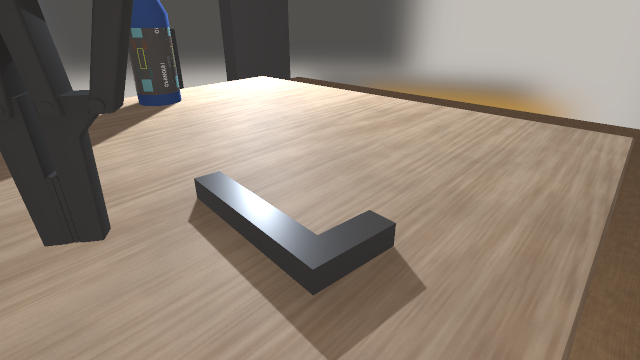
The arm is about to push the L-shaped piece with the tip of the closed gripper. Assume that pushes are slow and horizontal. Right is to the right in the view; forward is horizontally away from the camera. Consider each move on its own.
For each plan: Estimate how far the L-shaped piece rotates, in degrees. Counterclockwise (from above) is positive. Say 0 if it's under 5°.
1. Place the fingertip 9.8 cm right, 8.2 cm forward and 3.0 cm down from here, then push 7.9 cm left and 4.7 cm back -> 43
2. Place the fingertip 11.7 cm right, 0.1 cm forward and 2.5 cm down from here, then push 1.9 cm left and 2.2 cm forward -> 0
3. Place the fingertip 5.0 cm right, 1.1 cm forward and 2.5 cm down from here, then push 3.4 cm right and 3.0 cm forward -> 20
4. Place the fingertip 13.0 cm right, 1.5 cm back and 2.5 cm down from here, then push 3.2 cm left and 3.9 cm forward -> 0
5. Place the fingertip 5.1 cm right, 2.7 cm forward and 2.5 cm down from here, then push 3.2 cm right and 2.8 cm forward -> 26
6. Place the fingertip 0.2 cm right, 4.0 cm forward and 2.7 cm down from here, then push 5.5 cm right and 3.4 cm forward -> -23
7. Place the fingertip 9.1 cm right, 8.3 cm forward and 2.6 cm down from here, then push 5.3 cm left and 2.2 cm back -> 26
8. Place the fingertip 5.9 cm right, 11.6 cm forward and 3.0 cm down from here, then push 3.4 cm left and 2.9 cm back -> 18
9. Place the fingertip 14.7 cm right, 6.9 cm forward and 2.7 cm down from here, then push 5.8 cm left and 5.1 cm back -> -35
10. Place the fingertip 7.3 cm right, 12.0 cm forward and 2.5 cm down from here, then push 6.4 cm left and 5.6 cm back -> 34
